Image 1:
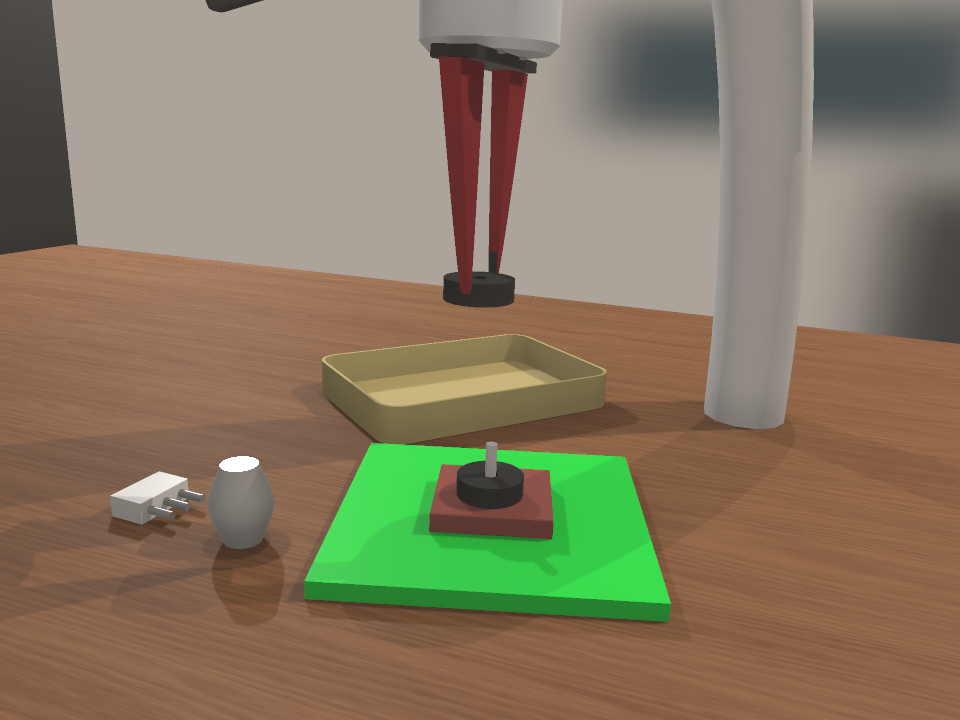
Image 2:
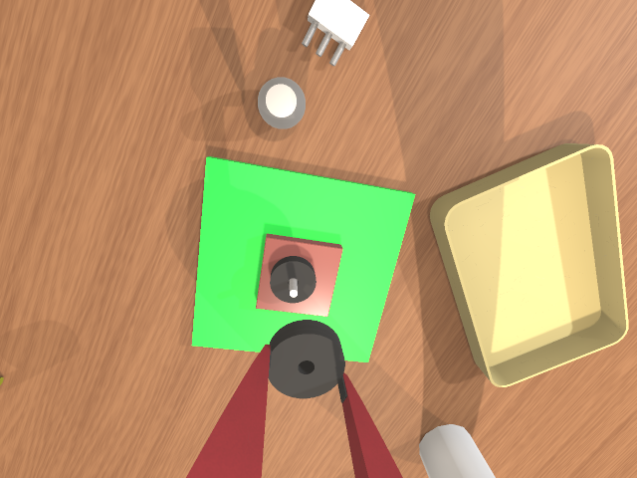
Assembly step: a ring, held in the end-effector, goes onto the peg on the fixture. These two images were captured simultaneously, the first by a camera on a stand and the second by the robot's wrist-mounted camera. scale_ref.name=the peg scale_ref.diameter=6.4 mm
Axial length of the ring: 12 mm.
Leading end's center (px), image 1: [478, 299]
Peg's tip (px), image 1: [491, 443]
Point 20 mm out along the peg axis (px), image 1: [493, 410]
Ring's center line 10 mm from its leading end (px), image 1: [479, 281]
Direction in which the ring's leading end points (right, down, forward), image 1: [-0.04, 0.96, 0.28]
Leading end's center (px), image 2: [304, 351]
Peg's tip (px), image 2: [293, 293]
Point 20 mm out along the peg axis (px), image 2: [294, 307]
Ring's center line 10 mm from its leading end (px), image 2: [306, 364]
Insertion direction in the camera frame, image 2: [-0.09, -0.32, 0.94]
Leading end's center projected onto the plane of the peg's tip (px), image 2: [299, 281]
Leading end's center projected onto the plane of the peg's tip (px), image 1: [473, 440]
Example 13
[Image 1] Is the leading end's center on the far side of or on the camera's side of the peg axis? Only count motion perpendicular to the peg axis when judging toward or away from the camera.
Far side
